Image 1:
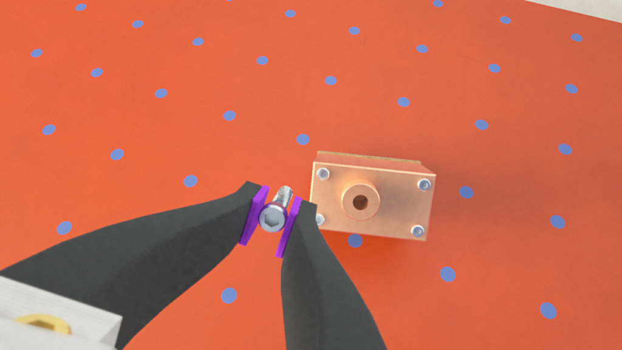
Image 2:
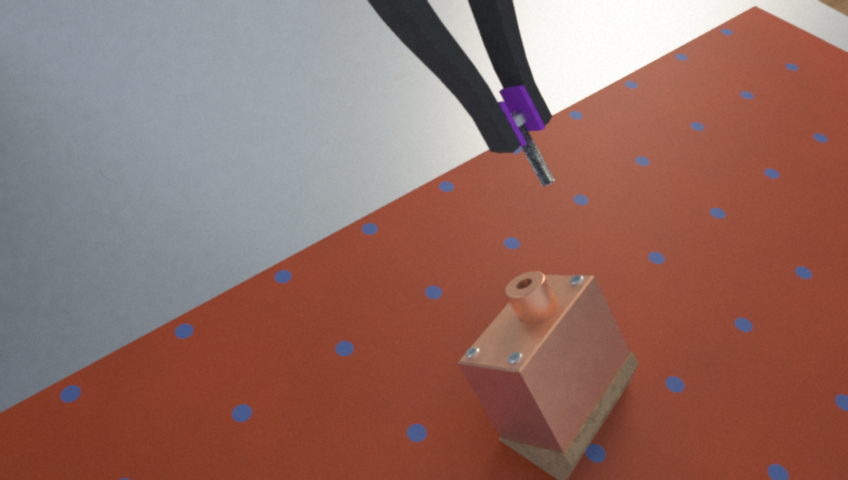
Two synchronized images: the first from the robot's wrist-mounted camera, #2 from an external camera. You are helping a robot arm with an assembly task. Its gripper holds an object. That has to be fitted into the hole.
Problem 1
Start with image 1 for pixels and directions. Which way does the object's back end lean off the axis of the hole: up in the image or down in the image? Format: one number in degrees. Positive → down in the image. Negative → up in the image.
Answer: 4
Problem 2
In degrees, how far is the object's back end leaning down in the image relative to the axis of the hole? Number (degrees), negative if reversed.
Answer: 4
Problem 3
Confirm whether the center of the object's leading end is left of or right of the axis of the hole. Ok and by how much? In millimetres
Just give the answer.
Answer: 31.1 mm left
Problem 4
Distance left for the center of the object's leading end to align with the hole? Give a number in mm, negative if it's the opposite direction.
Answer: -31.1
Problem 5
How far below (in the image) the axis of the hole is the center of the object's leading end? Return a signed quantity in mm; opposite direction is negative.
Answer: -9.9
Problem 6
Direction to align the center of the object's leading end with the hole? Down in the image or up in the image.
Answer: Down
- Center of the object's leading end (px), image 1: [285, 192]
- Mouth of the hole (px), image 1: [360, 202]
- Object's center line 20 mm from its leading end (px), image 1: [278, 207]
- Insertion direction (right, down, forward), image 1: [0.08, -0.14, 0.99]
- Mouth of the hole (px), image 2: [524, 283]
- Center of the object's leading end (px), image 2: [548, 182]
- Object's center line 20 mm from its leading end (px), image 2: [526, 142]
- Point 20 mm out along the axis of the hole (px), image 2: [504, 245]
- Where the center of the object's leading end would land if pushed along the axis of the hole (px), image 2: [574, 238]
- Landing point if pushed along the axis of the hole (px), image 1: [294, 180]
